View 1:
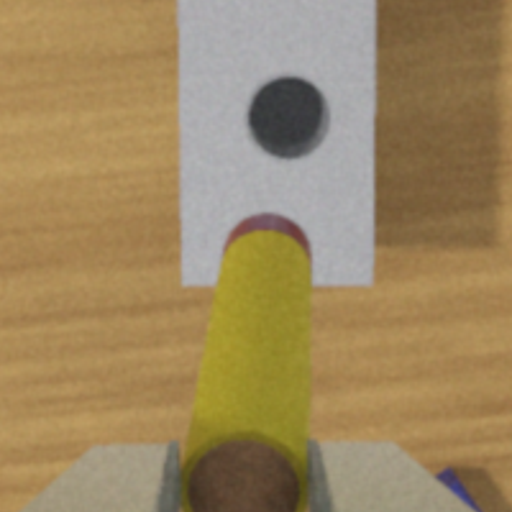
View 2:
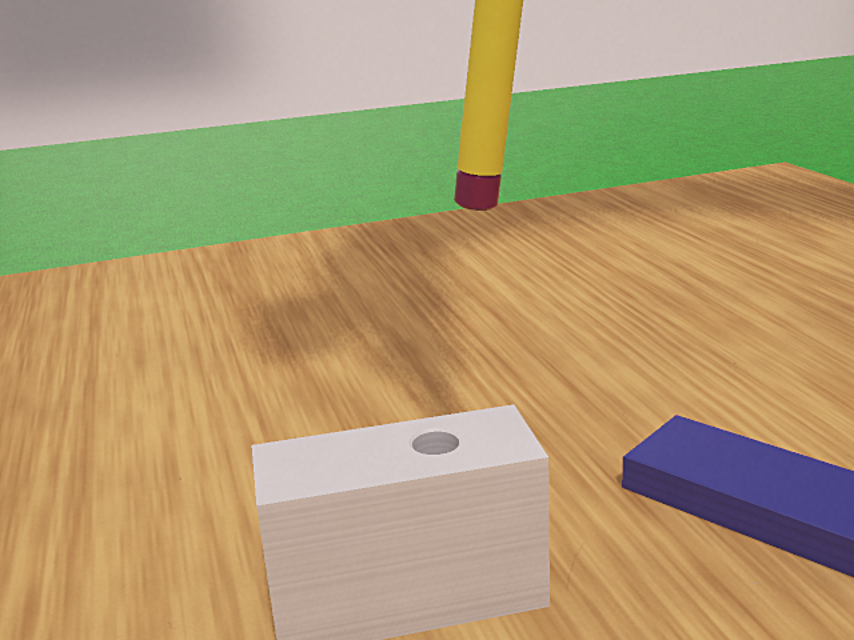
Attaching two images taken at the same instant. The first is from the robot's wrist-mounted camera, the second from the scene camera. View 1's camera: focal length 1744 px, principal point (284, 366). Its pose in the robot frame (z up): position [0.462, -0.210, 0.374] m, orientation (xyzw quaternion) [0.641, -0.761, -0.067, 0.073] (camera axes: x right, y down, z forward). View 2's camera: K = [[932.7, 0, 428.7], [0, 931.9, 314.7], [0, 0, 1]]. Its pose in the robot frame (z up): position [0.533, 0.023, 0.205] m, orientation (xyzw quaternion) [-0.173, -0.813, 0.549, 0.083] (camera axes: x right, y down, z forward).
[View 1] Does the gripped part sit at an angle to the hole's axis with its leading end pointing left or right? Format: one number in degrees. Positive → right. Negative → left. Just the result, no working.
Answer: 2

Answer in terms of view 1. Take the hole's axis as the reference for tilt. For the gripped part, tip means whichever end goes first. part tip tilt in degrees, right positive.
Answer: 2

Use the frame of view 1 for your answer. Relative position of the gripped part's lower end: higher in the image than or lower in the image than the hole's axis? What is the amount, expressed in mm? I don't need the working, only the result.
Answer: lower, 14 mm

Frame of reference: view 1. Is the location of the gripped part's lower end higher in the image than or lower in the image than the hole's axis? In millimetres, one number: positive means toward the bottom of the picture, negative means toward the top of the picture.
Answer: 14

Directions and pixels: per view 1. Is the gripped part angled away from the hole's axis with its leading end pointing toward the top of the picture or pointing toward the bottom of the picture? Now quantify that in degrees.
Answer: up, 8°

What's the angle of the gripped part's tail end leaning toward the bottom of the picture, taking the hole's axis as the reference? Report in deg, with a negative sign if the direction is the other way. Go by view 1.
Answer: 8
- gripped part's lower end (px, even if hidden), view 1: (267, 254)
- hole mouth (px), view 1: (289, 118)
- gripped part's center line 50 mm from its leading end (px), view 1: (255, 375)
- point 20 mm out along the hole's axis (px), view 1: (292, 125)
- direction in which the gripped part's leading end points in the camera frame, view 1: [0.02, -0.33, 0.94]
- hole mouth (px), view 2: (435, 440)
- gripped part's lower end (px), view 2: (475, 205)
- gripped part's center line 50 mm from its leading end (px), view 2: (496, 19)
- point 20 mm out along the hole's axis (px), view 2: (432, 384)
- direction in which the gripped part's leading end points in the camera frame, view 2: [-0.09, 0.91, 0.39]
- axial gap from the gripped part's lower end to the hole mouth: 76 mm
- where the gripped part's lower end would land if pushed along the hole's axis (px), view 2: (484, 441)
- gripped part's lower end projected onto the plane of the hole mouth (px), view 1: (260, 198)
